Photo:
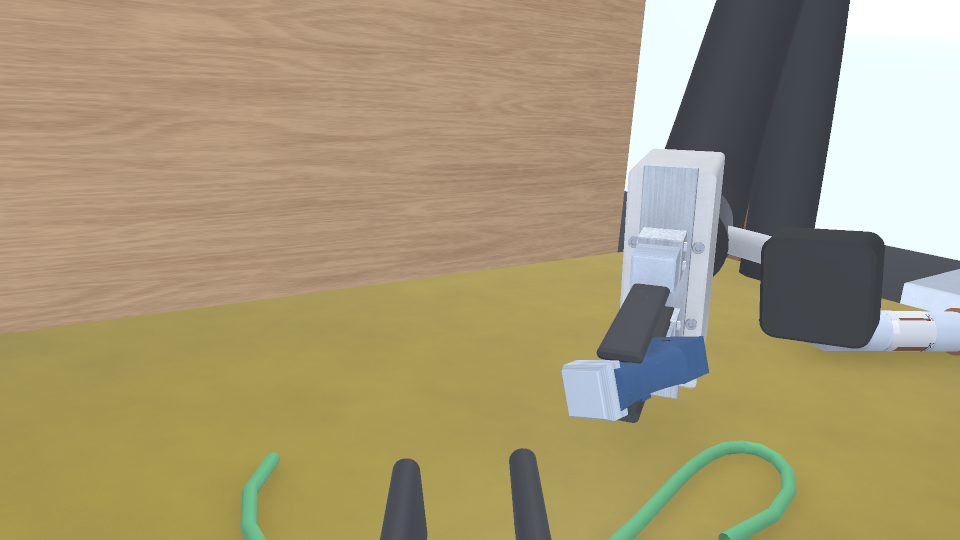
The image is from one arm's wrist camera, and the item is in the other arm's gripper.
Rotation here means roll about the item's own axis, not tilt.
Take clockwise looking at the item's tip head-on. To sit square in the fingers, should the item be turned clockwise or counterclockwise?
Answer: clockwise
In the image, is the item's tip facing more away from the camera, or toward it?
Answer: toward
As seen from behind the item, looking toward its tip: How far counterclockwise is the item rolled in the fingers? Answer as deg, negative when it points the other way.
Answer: -18
